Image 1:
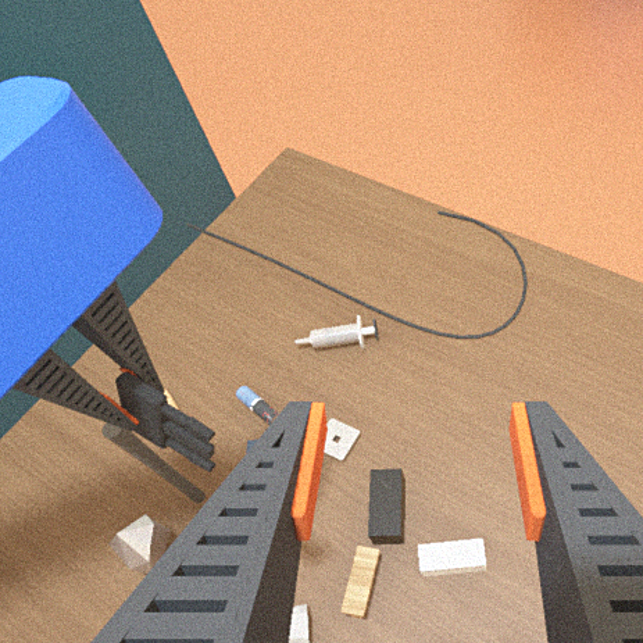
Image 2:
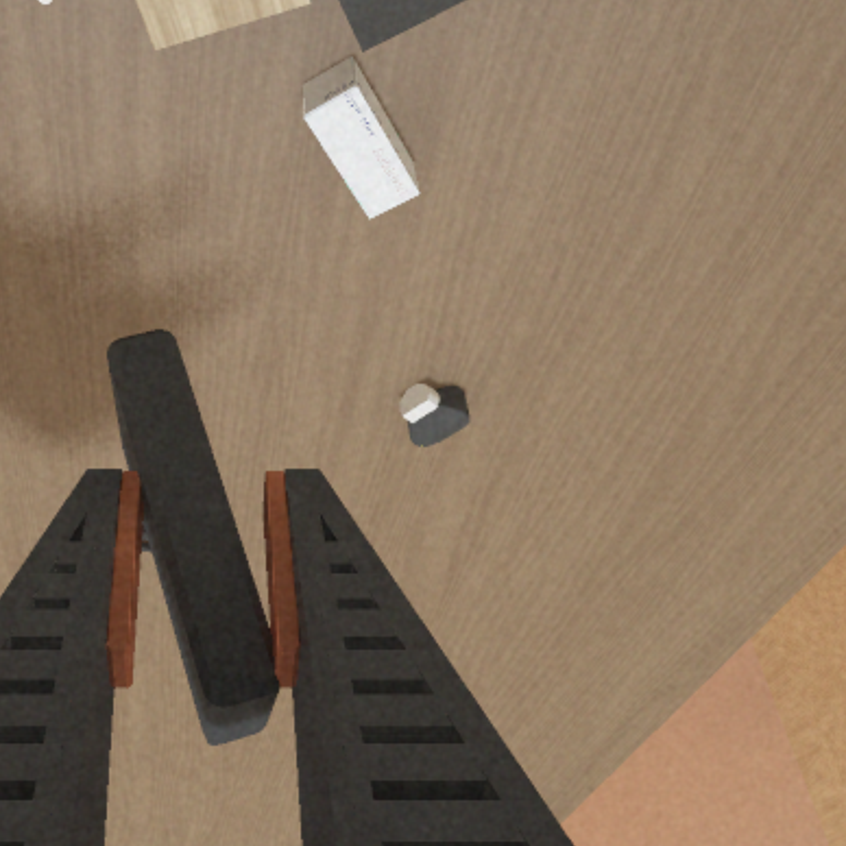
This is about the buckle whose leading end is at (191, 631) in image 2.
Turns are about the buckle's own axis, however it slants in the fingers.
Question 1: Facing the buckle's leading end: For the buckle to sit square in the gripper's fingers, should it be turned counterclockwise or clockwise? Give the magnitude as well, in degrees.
16 deg counterclockwise

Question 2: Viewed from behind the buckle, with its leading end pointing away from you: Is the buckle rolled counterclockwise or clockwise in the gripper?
Counterclockwise

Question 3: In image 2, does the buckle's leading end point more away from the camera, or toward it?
Away

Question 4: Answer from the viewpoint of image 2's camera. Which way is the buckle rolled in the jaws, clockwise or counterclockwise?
Counterclockwise
